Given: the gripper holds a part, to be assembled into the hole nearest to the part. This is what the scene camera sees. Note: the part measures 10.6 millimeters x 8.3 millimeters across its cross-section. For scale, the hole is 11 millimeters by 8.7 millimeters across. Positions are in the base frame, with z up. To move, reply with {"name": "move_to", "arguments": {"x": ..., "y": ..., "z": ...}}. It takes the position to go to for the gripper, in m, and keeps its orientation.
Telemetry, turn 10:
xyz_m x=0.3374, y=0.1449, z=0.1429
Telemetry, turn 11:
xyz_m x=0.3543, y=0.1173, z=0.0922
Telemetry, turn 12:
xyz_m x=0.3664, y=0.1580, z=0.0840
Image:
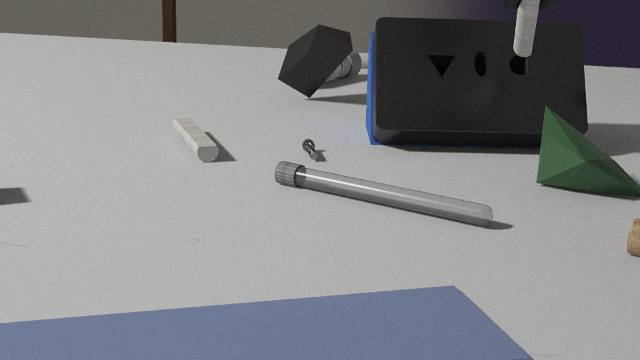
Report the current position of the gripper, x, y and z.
x=0.3664, y=0.1580, z=0.0840
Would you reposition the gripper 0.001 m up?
{"name": "move_to", "arguments": {"x": 0.3664, "y": 0.1580, "z": 0.0850}}
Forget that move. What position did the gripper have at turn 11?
x=0.3543, y=0.1173, z=0.0922
